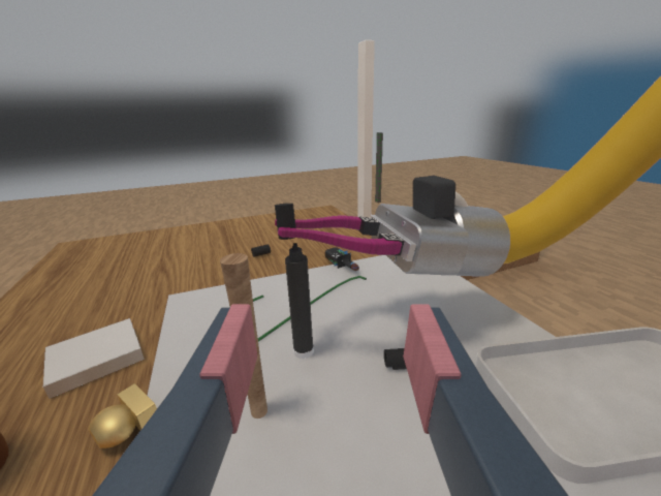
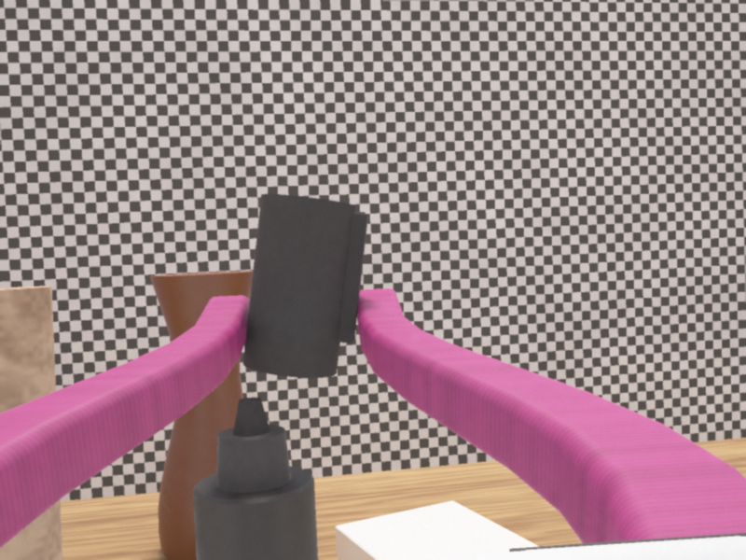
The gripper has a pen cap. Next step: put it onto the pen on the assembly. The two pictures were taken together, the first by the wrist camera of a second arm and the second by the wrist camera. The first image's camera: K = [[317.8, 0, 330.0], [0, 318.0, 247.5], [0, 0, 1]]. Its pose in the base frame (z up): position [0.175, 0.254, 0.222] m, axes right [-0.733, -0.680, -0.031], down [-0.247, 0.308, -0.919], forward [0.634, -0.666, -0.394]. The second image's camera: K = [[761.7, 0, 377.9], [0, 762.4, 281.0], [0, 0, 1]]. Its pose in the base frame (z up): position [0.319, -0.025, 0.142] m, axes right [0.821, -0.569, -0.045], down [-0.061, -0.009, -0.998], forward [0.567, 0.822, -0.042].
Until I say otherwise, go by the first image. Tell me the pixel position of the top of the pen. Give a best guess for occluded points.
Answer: (295, 243)
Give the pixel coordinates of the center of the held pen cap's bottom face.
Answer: (287, 237)
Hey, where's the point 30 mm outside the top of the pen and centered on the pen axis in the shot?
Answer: (292, 210)
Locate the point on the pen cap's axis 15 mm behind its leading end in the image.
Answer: (285, 220)
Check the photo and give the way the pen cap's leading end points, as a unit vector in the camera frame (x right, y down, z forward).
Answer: [0.08, 0.96, 0.25]
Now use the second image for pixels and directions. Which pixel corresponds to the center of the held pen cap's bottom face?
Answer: (290, 369)
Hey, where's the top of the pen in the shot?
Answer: (249, 399)
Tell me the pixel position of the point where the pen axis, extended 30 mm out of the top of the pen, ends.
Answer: (240, 217)
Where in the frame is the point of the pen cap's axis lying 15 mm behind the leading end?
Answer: (299, 282)
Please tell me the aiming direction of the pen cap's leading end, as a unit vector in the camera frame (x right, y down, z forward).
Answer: [-0.11, 0.99, 0.03]
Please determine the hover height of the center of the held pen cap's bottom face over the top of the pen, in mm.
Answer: 3.9
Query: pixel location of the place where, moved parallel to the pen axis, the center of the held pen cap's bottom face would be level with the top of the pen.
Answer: (291, 391)
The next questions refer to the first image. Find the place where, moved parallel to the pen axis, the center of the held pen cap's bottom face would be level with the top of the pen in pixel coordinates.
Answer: (288, 241)
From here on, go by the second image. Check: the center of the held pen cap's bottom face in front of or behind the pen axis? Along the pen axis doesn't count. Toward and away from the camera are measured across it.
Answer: behind
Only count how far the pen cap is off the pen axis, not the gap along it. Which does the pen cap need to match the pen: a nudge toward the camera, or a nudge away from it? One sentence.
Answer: It needs a nudge toward the camera.
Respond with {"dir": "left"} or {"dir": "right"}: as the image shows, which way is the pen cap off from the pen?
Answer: {"dir": "right"}
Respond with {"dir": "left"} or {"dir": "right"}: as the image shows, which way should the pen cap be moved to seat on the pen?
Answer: {"dir": "left"}
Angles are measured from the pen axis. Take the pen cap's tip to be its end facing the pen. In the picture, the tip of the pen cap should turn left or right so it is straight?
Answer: right
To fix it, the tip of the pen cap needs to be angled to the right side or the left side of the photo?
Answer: It needs to be angled to the right side.
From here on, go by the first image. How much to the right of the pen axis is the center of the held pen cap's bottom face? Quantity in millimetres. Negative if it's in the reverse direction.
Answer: -5.7
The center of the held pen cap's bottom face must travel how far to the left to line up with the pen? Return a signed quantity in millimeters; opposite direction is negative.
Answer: -5.7
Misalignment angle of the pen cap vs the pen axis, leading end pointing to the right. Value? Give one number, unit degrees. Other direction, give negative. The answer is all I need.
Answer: 2
